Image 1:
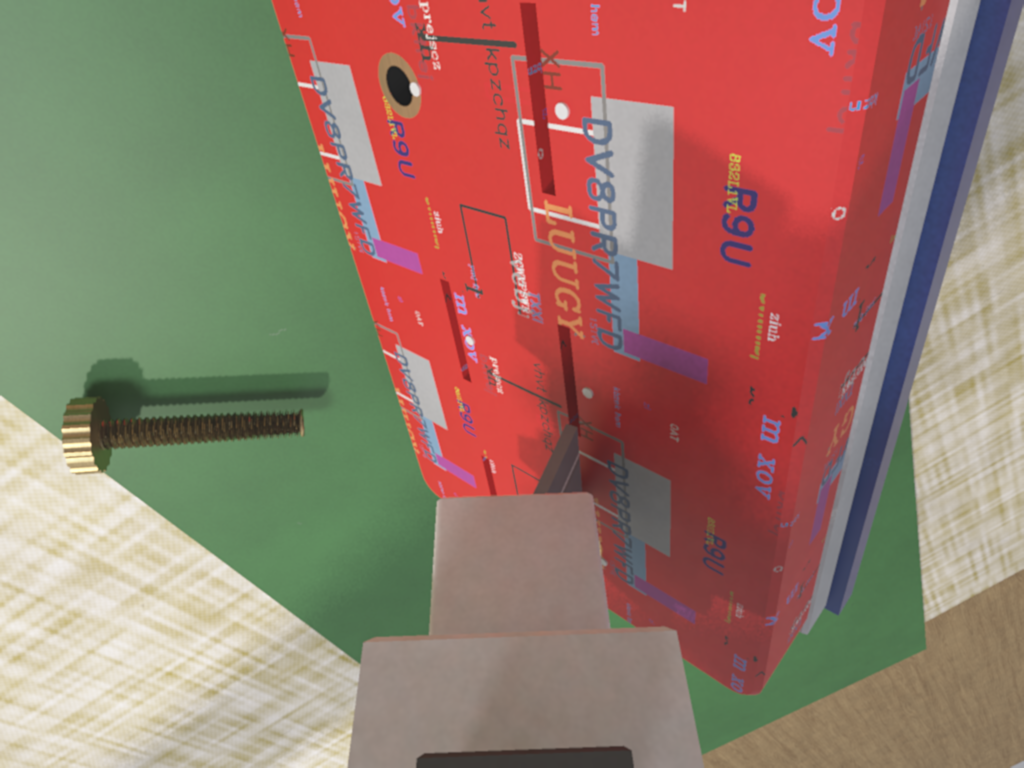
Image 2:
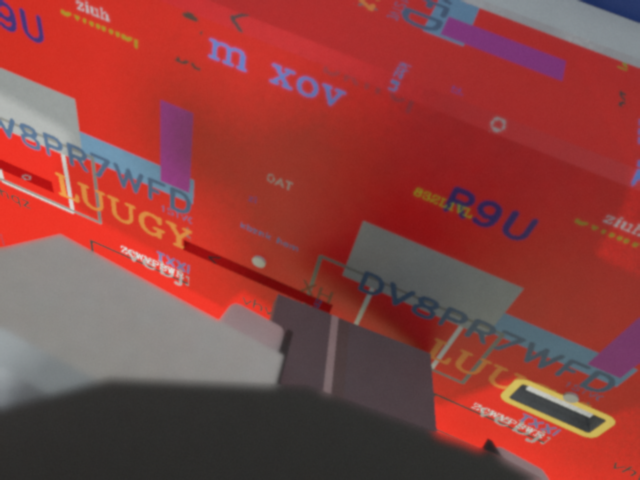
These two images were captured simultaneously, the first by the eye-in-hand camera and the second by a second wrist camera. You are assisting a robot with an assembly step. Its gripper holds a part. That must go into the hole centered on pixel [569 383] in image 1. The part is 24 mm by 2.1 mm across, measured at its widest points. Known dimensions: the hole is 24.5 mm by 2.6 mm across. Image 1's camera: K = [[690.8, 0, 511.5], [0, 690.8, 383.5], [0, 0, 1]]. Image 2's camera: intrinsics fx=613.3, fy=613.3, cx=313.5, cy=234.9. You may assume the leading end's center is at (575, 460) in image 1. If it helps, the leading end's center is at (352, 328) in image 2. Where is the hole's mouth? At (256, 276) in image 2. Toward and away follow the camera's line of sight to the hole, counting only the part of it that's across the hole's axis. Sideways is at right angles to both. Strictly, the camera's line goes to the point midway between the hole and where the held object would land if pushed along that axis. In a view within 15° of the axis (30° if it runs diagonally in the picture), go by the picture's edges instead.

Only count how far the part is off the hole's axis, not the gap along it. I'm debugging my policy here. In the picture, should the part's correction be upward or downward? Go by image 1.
Upward

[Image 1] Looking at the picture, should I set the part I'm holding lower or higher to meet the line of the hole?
higher

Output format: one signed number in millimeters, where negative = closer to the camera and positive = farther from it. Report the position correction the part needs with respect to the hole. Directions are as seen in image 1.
-12.2

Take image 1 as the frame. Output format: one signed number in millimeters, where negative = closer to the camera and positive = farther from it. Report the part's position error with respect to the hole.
12.2

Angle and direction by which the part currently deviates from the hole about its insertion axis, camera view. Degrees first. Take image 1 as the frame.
9° clockwise

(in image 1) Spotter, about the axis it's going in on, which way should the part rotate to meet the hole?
Counterclockwise
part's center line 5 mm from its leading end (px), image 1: (565, 482)
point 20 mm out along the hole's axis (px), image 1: (491, 451)
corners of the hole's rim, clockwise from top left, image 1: (557, 323), (569, 328), (581, 437), (570, 431)
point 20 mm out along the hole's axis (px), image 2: (191, 388)
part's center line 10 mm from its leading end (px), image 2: (349, 380)
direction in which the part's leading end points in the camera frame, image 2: [0.10, -0.56, 0.83]
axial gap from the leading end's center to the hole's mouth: 2.3 mm
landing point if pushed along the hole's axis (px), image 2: (358, 315)
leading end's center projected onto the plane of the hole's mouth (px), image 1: (582, 452)

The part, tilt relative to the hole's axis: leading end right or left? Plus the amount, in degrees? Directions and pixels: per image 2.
11° left

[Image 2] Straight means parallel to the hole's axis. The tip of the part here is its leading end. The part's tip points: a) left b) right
a
